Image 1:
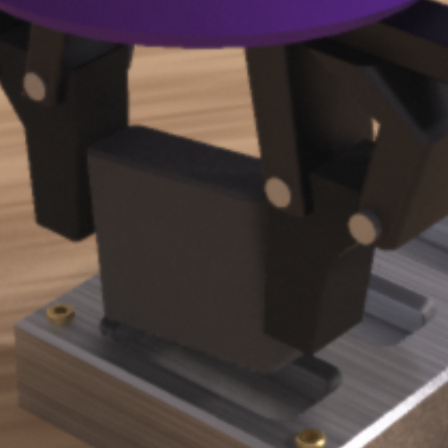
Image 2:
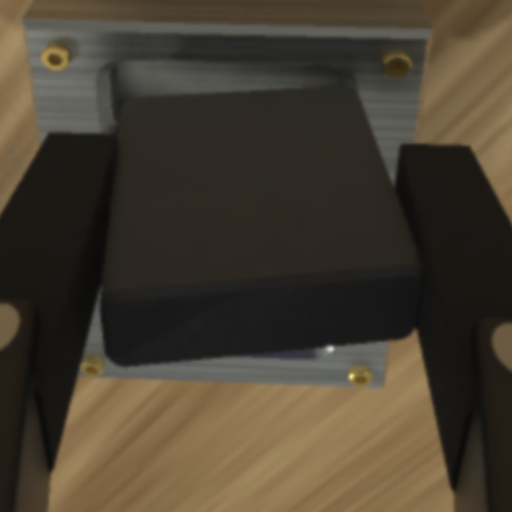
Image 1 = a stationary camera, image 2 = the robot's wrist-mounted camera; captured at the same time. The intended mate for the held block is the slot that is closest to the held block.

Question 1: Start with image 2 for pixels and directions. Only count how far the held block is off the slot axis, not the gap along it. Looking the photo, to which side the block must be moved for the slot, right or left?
Left
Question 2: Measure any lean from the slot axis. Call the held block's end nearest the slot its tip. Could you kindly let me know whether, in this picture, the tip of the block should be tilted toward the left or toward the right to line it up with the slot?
The tip should be tilted toward the right.
